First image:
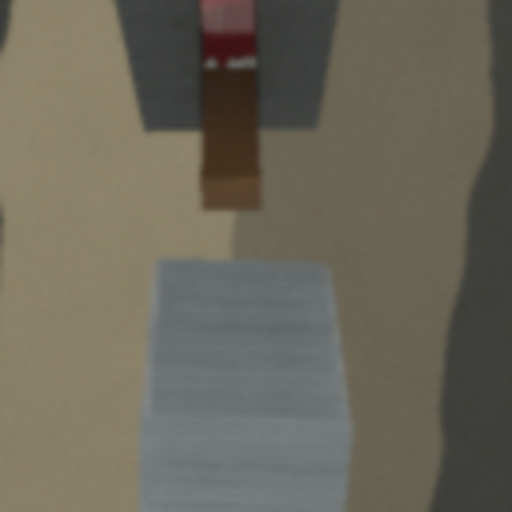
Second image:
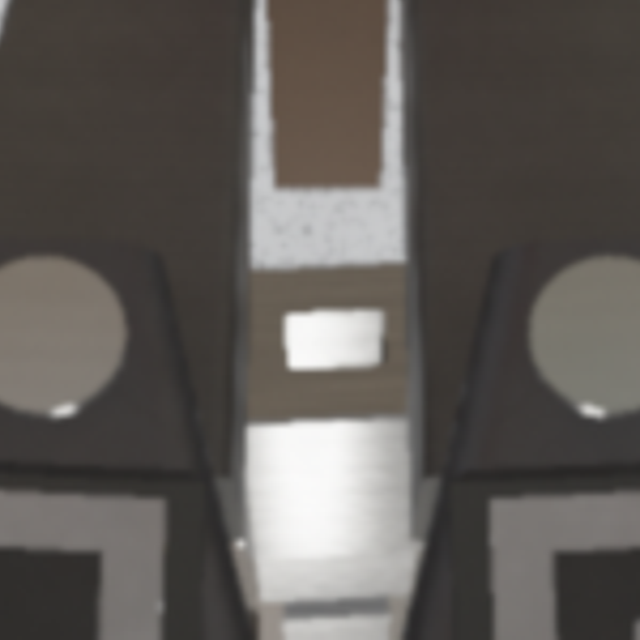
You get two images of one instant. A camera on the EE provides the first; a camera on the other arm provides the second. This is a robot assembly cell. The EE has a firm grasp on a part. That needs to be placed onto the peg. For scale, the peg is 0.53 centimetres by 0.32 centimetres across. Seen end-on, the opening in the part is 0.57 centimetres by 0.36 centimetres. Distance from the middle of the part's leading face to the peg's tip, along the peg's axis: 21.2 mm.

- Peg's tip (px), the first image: [231, 197]
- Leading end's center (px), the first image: [239, 323]
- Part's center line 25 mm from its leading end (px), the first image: [242, 507]
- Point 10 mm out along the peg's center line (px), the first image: [231, 244]
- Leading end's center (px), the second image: [336, 339]
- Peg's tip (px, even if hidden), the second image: [327, 172]
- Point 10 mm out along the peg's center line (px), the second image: [327, 270]
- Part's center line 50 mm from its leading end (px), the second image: [334, 601]
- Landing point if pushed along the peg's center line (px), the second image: [338, 146]
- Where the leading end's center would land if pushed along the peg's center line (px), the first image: [237, 213]
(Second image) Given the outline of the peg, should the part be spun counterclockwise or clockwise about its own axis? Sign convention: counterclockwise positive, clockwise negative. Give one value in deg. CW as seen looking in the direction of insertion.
3
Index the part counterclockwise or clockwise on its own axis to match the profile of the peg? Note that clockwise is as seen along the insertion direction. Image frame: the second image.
Counterclockwise
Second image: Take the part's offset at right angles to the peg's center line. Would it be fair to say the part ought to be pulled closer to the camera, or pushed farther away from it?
pulled
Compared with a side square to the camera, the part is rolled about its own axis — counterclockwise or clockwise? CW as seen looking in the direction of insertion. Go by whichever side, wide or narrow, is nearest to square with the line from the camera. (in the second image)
Clockwise
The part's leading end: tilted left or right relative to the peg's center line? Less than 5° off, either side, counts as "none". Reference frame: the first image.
none
